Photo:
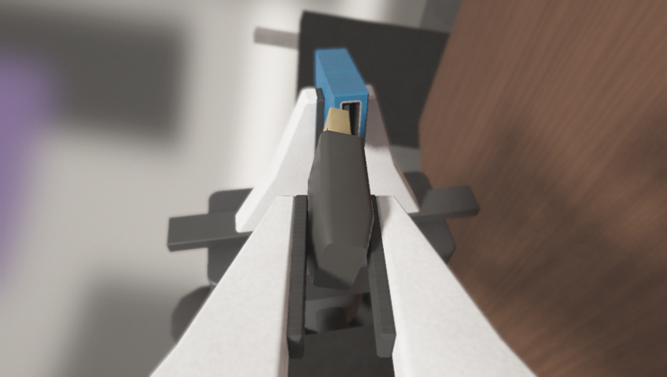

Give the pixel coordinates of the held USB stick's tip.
x=333, y=130
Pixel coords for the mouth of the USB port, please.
x=350, y=123
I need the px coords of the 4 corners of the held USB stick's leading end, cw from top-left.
x=329, y=106, x=349, y=110, x=336, y=152, x=318, y=148
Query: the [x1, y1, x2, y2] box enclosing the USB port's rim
[340, 101, 360, 143]
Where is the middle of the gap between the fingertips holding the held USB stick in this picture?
x=335, y=204
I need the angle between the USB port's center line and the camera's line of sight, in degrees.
33°
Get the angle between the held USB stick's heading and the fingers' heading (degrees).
0°
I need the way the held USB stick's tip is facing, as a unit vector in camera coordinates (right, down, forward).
[-0.02, -0.65, 0.76]
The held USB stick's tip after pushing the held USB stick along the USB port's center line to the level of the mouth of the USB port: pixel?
x=326, y=110
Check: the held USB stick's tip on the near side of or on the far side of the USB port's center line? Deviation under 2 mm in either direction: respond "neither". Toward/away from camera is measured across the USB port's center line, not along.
near side
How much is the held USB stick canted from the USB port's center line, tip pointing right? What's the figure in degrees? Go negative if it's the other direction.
9
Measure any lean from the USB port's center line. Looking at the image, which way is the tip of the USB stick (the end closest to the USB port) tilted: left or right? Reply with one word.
right
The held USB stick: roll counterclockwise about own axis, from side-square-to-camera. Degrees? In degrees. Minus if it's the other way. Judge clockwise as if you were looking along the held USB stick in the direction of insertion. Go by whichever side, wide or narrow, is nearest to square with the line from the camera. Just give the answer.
-16
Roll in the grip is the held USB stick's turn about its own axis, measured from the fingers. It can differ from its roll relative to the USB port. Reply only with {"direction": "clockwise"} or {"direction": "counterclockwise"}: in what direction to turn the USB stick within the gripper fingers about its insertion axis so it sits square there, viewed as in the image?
{"direction": "counterclockwise"}
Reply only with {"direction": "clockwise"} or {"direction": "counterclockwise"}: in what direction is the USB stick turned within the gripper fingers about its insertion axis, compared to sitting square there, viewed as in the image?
{"direction": "clockwise"}
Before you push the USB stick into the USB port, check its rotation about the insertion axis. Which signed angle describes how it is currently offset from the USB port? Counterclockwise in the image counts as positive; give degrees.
-13°
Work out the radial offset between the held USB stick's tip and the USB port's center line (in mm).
7.7 mm
